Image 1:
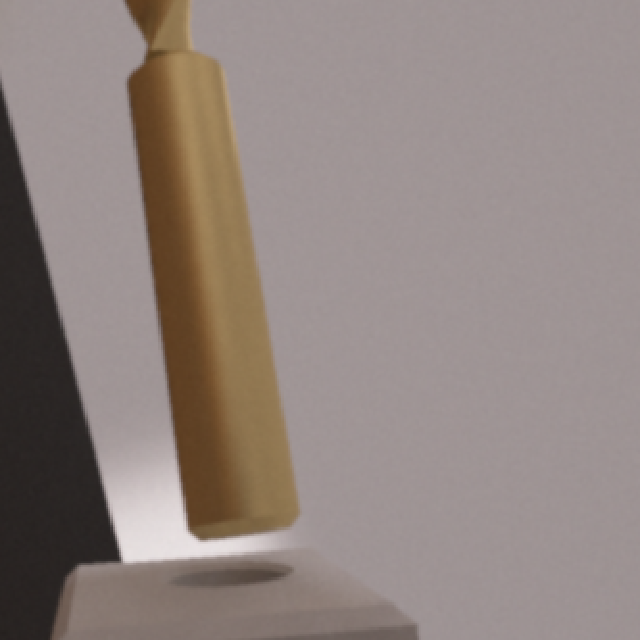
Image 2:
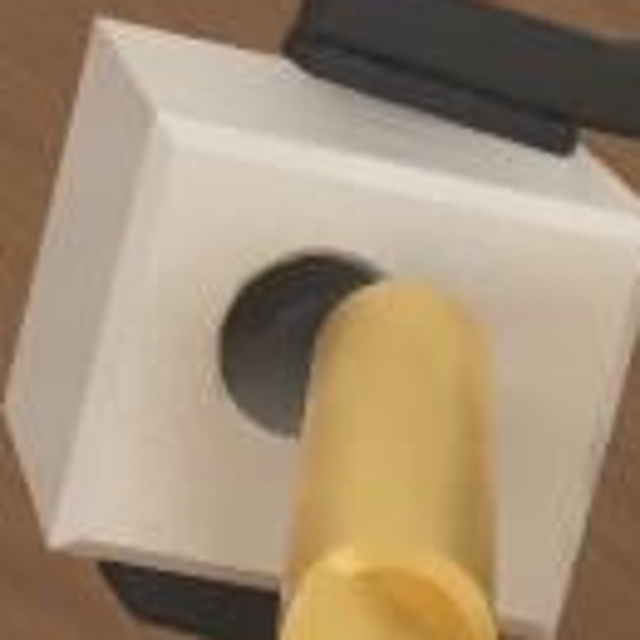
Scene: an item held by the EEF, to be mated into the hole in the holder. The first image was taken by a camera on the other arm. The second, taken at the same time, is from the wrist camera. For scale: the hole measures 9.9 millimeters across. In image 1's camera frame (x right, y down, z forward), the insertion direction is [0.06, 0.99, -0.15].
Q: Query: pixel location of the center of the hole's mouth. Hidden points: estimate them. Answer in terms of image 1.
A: [226, 573]
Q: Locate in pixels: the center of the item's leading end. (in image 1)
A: [245, 534]
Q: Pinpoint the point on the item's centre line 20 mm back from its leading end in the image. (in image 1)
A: [208, 292]
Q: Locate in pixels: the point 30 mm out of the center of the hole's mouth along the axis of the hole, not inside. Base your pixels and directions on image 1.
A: [205, 212]
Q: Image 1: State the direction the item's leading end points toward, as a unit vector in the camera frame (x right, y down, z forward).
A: [0.15, 0.93, -0.33]
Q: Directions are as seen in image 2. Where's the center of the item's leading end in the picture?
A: [401, 360]
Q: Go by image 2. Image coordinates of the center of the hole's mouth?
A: [314, 351]
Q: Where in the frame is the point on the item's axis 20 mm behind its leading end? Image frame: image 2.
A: [394, 484]
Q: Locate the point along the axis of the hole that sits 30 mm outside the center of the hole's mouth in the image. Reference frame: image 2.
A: [425, 527]
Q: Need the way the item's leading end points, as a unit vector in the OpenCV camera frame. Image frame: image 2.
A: [-0.03, -0.31, 0.95]
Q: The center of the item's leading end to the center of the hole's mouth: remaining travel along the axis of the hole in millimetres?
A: 3.4 mm
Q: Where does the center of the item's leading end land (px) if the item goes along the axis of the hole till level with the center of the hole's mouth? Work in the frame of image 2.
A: [389, 342]
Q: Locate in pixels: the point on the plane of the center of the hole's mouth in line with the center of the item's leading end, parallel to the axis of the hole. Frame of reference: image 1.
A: [248, 580]
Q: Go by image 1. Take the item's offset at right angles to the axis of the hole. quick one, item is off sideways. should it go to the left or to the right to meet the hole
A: to the left
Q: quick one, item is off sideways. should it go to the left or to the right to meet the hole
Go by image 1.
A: to the left
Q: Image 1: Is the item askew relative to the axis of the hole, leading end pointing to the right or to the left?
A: right
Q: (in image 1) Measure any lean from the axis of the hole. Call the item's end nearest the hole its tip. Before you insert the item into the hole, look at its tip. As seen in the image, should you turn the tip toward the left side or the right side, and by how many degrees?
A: The left side, 5.4 degrees
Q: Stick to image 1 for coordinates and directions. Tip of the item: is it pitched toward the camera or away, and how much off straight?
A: Toward, 10.4°
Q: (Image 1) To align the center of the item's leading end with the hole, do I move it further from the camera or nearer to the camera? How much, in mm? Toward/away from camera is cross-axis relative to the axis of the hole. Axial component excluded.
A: 3.6 mm further
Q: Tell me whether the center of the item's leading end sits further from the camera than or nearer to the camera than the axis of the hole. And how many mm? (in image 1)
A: 3.6 mm nearer
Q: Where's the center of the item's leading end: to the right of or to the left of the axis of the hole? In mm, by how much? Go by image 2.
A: 3.9 mm right
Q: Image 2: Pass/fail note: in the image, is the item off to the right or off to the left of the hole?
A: Off to the right
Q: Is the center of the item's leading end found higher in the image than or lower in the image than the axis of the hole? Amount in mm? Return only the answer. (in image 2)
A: 0.2 mm higher
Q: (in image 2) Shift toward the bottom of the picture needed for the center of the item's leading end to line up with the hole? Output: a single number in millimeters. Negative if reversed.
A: 0.2
